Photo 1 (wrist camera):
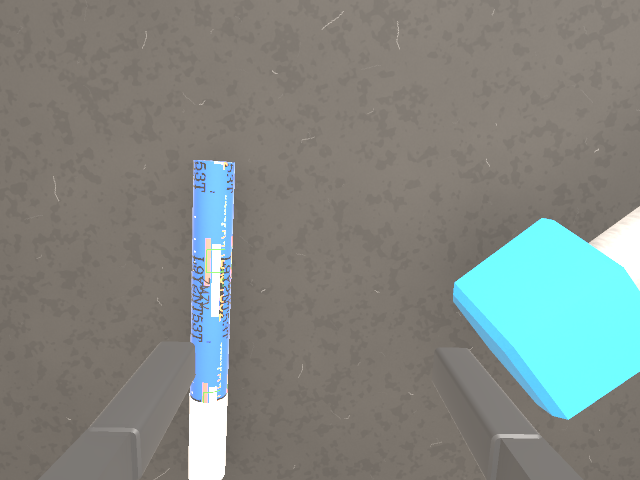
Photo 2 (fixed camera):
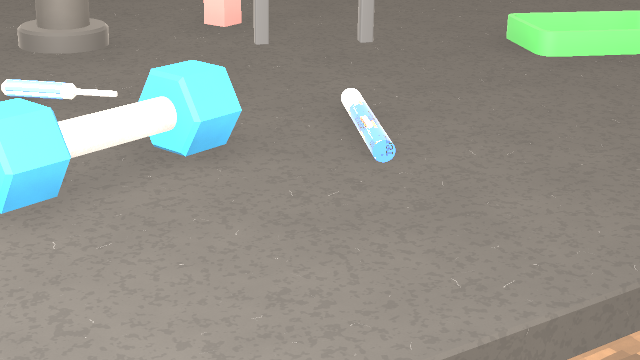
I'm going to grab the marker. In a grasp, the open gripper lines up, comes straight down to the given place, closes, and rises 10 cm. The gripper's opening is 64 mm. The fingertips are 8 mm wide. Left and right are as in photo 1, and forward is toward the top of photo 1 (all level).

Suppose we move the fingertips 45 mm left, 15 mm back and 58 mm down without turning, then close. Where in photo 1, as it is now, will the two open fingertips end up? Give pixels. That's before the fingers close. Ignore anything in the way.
(125, 330) and (283, 333)

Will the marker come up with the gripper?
No

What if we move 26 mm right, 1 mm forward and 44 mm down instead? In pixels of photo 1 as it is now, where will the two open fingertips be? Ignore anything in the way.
(298, 303) and (469, 307)

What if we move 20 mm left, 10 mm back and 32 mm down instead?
(164, 345) and (349, 349)

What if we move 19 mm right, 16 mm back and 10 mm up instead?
(263, 437) and (513, 441)

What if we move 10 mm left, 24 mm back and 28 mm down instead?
(191, 387) and (376, 391)
